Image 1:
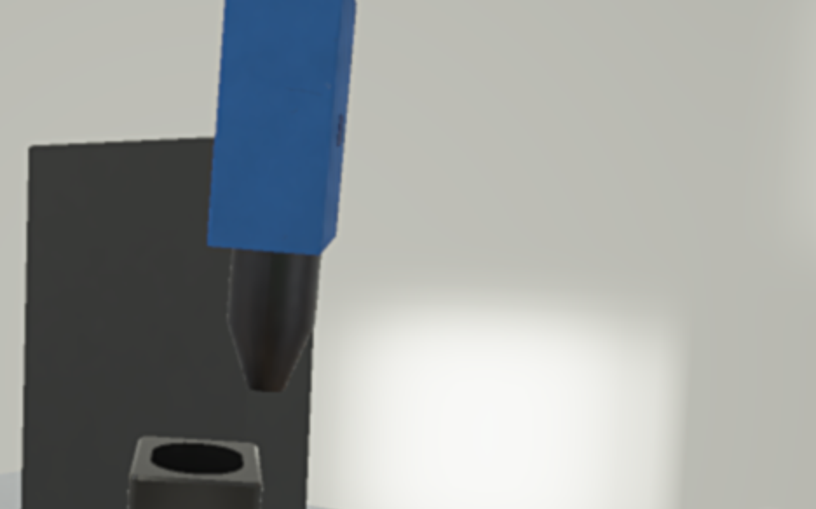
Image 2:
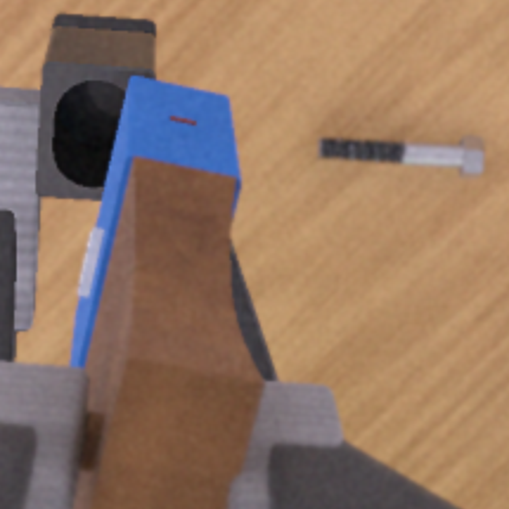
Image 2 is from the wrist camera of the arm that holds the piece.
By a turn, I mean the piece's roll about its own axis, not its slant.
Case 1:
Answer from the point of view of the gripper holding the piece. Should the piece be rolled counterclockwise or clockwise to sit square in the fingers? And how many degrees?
9° counterclockwise
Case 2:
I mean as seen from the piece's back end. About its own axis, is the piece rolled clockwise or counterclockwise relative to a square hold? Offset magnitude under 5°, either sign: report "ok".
Clockwise
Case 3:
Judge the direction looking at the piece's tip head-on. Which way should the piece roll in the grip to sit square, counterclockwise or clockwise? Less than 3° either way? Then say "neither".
Clockwise
